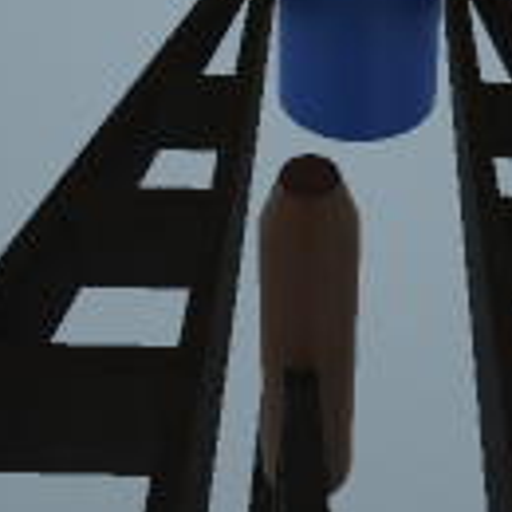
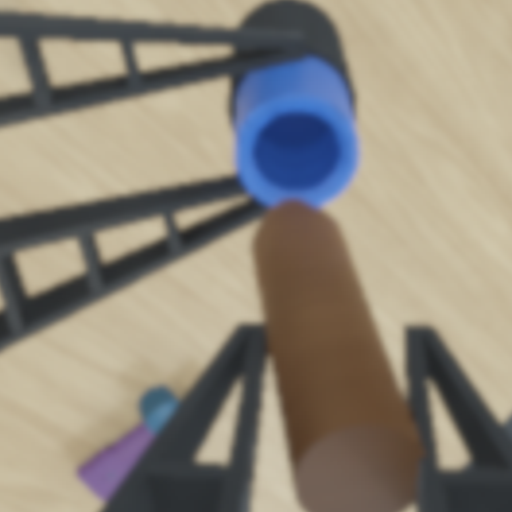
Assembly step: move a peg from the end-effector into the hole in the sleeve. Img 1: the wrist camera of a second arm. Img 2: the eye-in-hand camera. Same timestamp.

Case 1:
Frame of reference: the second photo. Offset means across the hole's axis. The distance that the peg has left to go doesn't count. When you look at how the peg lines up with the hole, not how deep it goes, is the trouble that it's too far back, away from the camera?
Yes
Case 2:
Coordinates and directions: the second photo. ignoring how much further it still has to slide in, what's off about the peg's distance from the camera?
it's too far
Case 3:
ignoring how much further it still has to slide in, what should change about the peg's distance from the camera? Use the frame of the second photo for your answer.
make it closer
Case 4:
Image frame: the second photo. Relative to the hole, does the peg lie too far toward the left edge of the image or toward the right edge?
It lies too far toward the left edge.
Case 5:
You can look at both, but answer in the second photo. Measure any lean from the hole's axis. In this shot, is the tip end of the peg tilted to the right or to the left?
It's tilted to the left.
